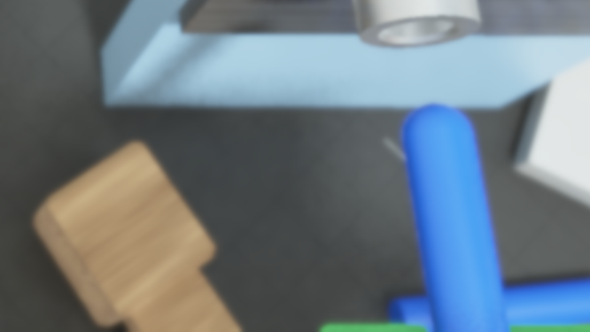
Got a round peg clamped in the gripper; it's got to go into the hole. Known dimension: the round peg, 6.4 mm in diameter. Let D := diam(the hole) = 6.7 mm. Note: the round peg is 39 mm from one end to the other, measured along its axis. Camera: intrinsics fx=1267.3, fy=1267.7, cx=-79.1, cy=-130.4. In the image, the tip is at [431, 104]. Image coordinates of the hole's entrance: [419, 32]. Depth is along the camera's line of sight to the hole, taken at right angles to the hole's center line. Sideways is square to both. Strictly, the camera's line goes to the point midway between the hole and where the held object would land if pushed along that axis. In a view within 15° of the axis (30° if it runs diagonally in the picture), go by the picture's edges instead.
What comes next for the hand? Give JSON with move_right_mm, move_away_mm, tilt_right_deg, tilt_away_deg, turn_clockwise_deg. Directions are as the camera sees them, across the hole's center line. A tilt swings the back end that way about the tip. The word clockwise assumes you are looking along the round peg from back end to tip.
{"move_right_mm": 0.0, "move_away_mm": -0.1, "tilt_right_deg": 0, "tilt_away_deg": 0, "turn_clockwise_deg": 0}
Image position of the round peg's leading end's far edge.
[431, 107]
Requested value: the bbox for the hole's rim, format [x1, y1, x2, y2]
[383, 22, 455, 42]
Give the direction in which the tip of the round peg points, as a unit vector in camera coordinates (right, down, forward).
[-0.01, -0.91, 0.41]
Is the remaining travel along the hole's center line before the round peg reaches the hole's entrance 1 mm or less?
no
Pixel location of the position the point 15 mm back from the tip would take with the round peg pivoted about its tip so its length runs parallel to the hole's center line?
[459, 265]
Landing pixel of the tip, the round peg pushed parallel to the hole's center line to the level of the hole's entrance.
[418, 32]
